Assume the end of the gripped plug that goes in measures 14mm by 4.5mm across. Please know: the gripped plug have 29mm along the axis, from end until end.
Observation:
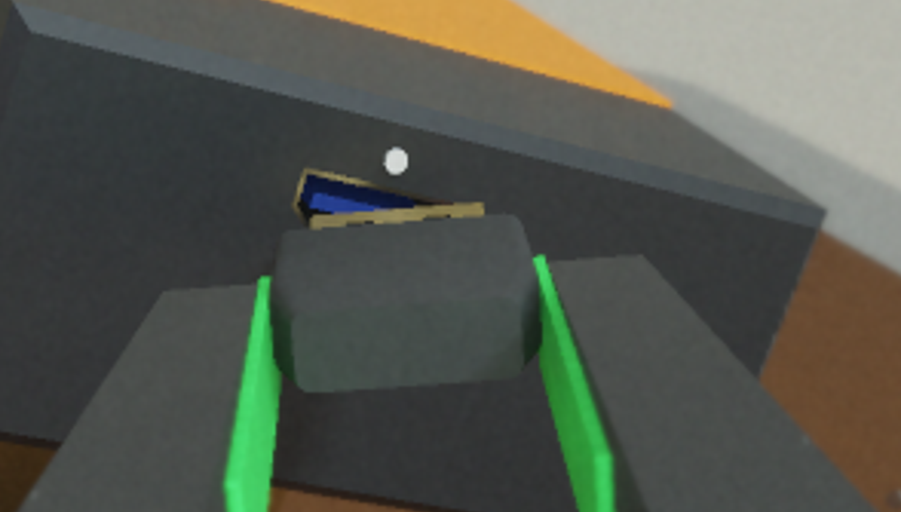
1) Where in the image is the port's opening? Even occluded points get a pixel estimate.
(375, 216)
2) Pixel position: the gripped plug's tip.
(398, 234)
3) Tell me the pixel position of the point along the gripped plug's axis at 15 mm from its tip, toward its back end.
(402, 286)
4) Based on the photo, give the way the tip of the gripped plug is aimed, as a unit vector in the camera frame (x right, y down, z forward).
[0.02, -0.23, 0.97]
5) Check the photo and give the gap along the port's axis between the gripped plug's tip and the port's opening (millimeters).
4
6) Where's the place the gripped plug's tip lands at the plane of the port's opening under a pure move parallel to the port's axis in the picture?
(384, 219)
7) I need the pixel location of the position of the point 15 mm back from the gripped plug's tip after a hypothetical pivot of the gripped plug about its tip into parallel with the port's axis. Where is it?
(466, 304)
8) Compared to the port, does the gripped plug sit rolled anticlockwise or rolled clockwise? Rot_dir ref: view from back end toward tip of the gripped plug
Anticlockwise
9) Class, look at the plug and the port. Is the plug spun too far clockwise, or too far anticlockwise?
anticlockwise
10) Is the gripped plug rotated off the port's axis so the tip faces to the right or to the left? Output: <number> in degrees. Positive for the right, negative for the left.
+19
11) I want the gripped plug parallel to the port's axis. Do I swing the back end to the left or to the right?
Right
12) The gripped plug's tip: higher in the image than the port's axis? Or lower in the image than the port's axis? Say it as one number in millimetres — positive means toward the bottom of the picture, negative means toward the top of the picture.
0
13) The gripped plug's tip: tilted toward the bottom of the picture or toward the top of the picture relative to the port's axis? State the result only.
Down
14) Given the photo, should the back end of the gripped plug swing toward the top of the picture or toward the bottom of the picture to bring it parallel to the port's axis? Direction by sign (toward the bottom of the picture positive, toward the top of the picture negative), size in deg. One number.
+7
